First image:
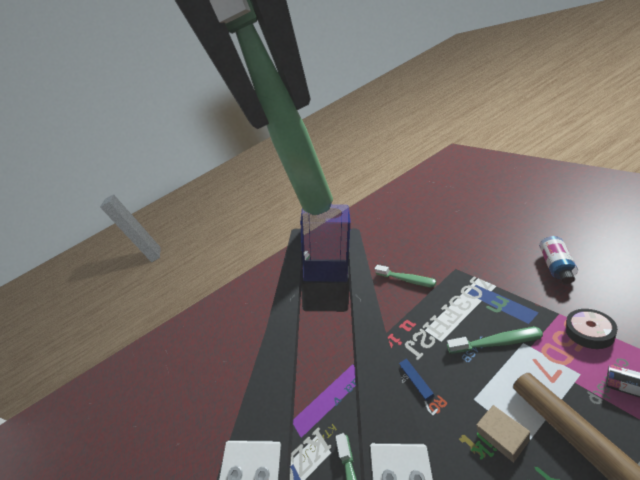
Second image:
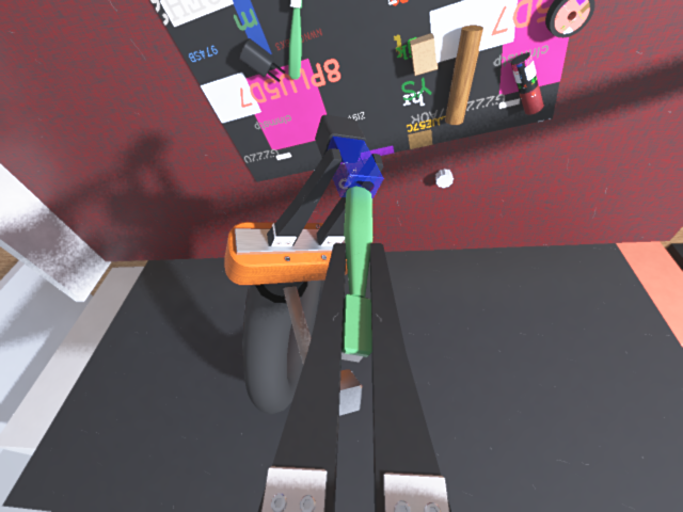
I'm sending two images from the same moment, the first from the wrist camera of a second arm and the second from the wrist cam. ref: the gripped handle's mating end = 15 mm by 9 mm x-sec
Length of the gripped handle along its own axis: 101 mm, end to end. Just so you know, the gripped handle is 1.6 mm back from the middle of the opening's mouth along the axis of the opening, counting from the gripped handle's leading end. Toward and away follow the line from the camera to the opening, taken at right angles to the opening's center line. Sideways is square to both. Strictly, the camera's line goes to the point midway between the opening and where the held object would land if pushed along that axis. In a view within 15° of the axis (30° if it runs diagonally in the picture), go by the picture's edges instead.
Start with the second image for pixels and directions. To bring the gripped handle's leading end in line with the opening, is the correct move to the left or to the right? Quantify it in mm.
right, 2.2 mm

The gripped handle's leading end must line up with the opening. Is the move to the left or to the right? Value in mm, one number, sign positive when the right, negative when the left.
2.2

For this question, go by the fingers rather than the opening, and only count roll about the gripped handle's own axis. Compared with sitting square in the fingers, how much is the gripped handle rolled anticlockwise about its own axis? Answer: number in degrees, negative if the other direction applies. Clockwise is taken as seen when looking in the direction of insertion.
-18.0

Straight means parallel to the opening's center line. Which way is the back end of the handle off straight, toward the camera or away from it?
Toward the camera, by 13.4°.

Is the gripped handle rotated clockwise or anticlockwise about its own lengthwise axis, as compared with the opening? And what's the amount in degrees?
anticlockwise, 2.4 deg

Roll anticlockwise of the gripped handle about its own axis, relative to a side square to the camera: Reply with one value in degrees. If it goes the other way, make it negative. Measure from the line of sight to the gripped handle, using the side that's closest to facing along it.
-18.0

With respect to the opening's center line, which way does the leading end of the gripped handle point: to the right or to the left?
right

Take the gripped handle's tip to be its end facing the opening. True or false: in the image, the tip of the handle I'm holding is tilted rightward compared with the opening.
True

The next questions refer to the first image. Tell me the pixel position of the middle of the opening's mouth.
[325, 213]

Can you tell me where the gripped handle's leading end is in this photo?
[320, 211]

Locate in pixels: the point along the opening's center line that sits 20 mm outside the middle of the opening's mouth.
[325, 172]

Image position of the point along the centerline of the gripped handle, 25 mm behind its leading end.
[300, 162]

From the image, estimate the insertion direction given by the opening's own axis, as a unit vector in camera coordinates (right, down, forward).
[0.02, 0.81, 0.58]

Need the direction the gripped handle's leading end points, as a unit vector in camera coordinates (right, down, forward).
[0.35, 0.77, 0.53]

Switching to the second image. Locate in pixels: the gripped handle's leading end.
[358, 190]

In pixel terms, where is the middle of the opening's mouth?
[361, 187]

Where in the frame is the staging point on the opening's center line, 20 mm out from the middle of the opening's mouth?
[372, 212]

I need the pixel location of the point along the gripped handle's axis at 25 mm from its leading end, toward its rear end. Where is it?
[358, 219]

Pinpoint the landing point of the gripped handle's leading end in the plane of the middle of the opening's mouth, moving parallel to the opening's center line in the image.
[358, 188]

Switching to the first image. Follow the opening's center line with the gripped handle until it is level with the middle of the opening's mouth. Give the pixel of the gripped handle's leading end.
[320, 214]
